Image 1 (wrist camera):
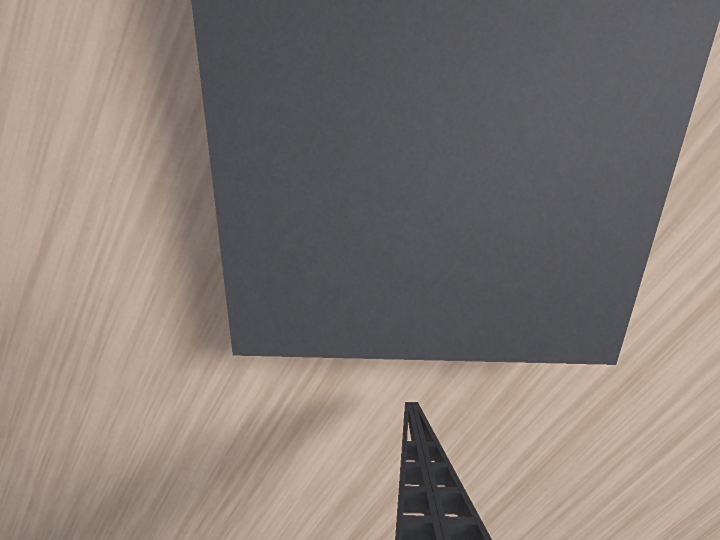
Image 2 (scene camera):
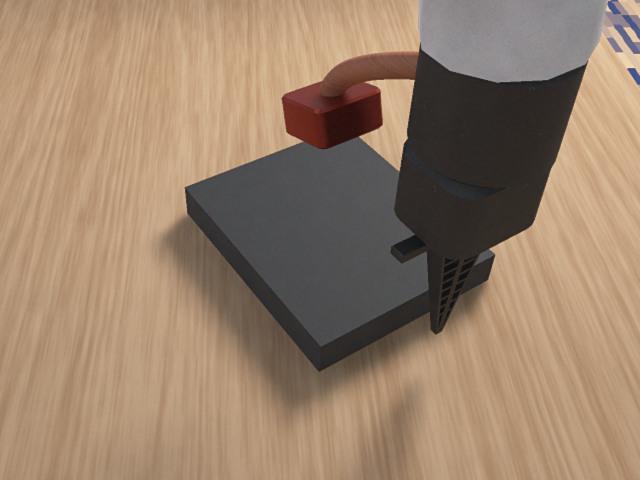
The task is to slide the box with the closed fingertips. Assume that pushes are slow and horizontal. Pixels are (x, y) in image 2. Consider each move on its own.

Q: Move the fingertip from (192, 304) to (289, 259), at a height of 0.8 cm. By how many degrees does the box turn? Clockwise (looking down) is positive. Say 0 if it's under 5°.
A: 0

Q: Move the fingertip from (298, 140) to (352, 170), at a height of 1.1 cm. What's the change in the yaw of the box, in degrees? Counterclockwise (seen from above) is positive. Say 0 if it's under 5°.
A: -13

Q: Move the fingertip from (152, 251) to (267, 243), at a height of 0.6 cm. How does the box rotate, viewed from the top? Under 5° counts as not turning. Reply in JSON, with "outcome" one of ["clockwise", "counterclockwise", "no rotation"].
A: {"outcome": "no rotation"}

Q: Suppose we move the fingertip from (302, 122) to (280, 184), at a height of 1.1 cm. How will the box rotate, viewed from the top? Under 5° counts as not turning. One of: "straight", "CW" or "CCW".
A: CCW

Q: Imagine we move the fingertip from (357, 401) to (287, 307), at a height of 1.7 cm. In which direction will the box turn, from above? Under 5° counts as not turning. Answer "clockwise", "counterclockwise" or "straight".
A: clockwise

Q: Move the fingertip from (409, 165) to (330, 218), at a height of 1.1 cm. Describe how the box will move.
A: It slides, and turns counterclockwise by about 10° (seen from above).
